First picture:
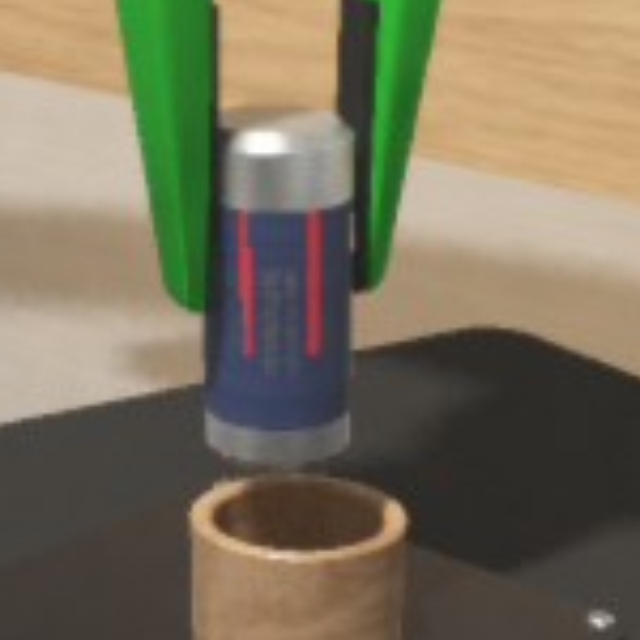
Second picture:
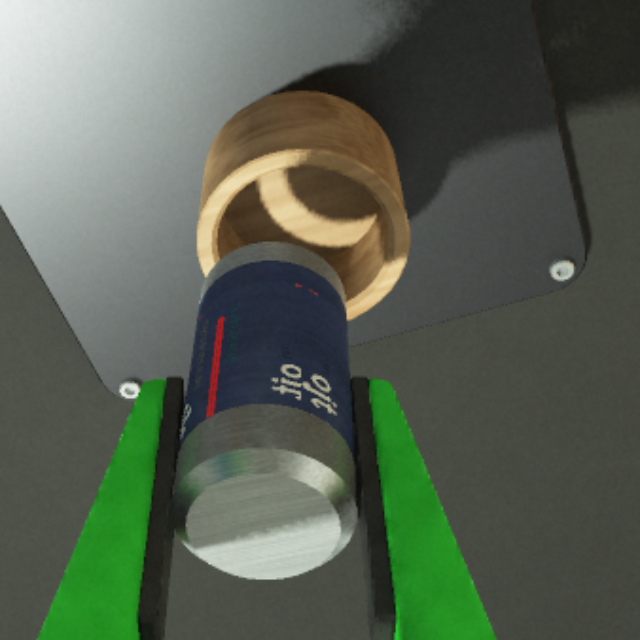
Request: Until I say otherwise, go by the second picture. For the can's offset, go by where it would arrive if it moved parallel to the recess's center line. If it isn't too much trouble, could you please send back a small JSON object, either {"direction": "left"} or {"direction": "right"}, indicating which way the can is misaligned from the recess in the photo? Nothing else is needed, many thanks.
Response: {"direction": "left"}
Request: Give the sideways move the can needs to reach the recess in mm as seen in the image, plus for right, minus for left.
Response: +4.8 mm
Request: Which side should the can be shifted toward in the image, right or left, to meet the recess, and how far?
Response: Right, 4.8 mm
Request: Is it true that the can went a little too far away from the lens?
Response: Yes
